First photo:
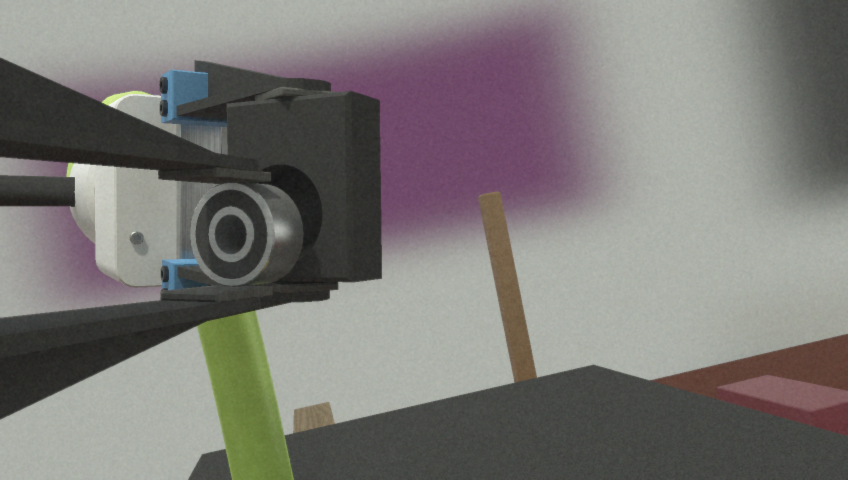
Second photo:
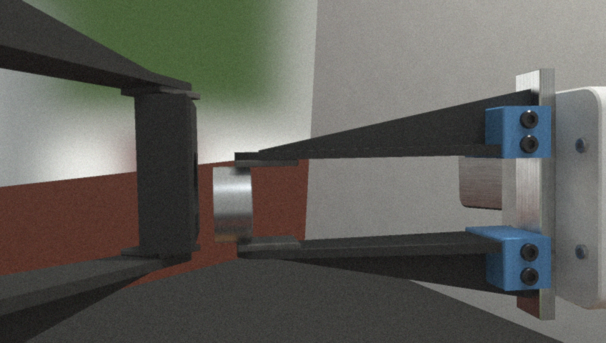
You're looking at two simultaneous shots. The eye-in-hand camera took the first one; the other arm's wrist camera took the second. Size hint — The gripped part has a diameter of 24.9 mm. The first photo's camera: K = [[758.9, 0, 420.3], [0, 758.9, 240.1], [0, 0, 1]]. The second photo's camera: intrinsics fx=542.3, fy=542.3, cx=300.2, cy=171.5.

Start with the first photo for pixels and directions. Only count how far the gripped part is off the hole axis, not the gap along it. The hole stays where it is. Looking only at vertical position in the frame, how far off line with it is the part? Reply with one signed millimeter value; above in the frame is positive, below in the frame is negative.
-5 mm

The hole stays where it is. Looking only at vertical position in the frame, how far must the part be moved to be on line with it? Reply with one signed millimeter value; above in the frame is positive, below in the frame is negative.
+5 mm

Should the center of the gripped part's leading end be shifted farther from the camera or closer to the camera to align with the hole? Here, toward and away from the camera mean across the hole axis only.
closer

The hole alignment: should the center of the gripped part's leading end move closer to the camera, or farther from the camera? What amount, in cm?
closer, 0.1 cm
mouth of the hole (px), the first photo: (279, 214)
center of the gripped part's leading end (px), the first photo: (261, 233)
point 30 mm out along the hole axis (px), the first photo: (199, 212)
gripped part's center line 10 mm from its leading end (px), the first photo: (235, 234)
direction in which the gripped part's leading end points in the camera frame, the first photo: [0.42, -0.02, 0.91]
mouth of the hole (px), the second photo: (196, 190)
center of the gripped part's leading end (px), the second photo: (214, 205)
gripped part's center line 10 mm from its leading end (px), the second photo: (244, 203)
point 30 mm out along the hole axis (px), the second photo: (286, 187)
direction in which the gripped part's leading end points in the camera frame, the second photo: [-0.99, 0.03, -0.14]
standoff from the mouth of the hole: 0.6 cm
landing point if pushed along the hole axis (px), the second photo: (196, 205)
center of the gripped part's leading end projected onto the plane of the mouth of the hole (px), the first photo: (275, 233)
